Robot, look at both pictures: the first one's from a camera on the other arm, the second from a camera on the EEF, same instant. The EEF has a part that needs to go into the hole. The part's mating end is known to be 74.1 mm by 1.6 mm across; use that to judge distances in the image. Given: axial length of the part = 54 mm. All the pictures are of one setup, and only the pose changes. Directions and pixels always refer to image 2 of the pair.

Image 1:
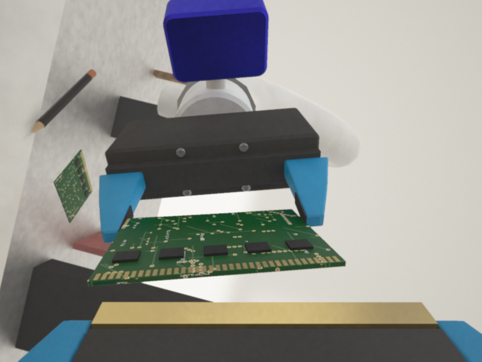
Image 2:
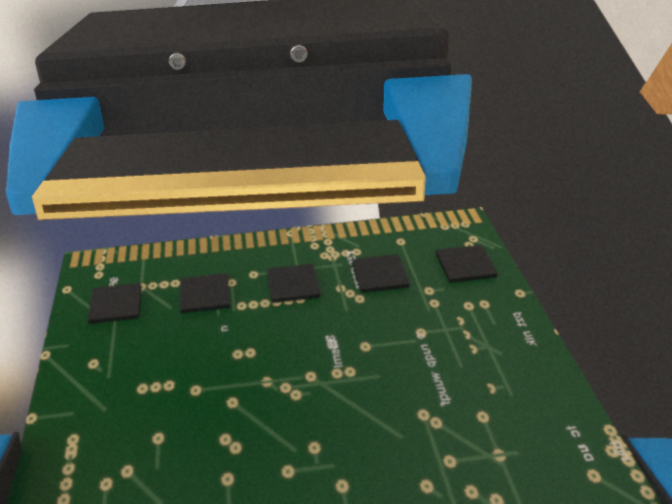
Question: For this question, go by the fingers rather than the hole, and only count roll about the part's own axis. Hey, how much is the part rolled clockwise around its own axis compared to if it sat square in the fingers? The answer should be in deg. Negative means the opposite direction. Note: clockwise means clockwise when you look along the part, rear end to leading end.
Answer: -3.2
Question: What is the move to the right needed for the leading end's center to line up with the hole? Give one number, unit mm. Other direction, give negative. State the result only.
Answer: -10
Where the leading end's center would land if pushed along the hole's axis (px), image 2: (276, 194)
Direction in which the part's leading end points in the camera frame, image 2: [-0.10, -0.59, 0.80]

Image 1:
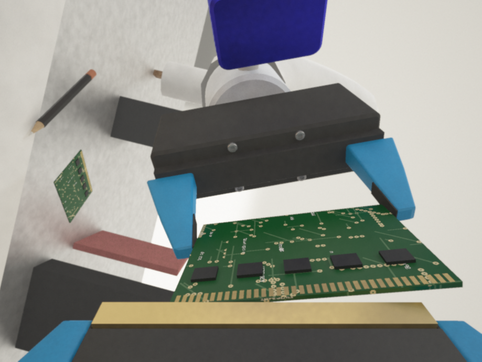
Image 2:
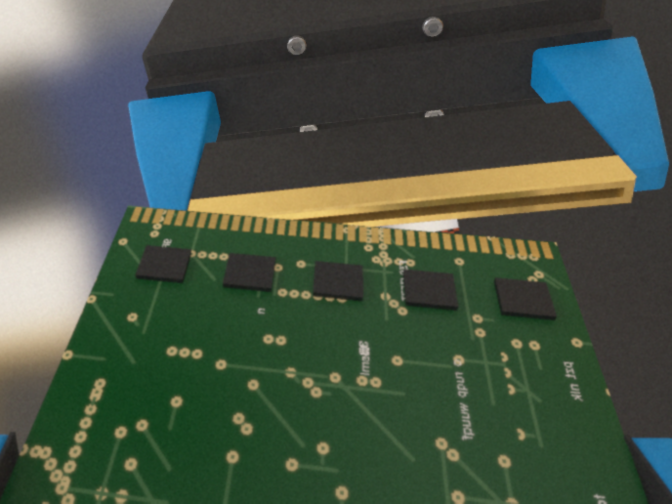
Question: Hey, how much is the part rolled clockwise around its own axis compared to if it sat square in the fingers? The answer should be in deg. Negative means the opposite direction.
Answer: -0.8
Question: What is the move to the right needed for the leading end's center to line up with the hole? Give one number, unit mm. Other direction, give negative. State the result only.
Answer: 12
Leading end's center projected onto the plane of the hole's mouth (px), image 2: (332, 214)
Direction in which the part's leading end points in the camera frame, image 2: [0.13, -0.62, 0.77]
